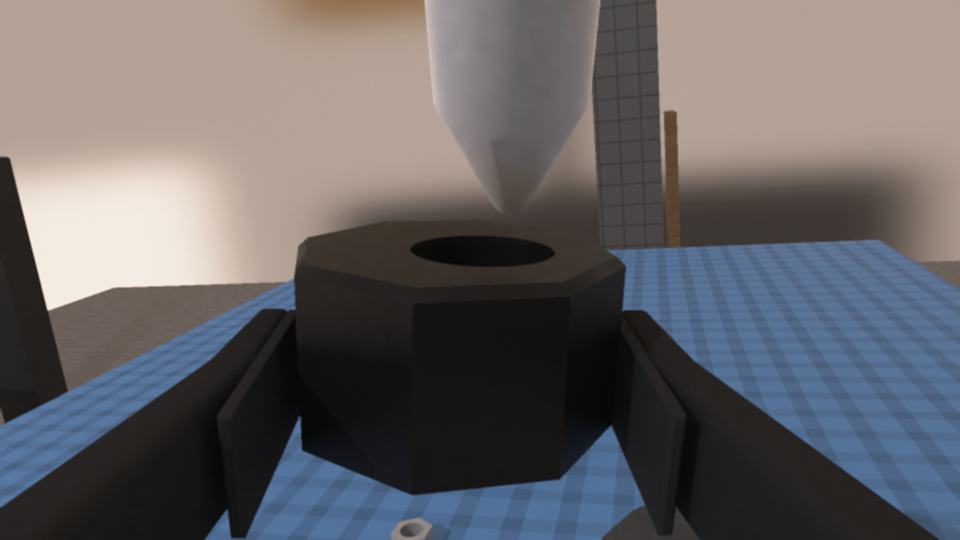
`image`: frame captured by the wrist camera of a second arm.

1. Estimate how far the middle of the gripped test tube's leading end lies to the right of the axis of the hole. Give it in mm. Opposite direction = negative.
4.6
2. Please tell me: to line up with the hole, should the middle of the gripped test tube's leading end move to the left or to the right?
Left
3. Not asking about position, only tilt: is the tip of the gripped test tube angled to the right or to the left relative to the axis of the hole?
Right
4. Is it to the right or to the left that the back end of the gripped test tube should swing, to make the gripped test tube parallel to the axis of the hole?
Right
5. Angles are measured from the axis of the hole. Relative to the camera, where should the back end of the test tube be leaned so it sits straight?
Away from the camera
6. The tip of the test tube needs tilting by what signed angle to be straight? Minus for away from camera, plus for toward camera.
+31°
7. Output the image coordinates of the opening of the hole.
(482, 249)
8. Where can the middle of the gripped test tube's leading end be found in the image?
(510, 202)
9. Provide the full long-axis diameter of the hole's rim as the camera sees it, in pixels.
144
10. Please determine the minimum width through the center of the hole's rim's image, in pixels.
31
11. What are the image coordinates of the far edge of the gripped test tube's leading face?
(510, 192)
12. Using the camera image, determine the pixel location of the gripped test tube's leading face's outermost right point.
(527, 203)
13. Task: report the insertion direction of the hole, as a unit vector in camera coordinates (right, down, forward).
[-0.02, 0.97, 0.25]
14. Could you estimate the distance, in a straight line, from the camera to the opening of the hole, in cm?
11.8 cm
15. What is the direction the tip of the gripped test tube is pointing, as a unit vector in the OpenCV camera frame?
[0.03, 0.70, 0.71]
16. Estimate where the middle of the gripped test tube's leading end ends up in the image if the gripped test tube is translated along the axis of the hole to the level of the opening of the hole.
(508, 251)
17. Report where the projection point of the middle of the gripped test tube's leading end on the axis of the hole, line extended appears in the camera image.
(483, 201)
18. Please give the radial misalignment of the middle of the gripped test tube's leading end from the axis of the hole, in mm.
4.7
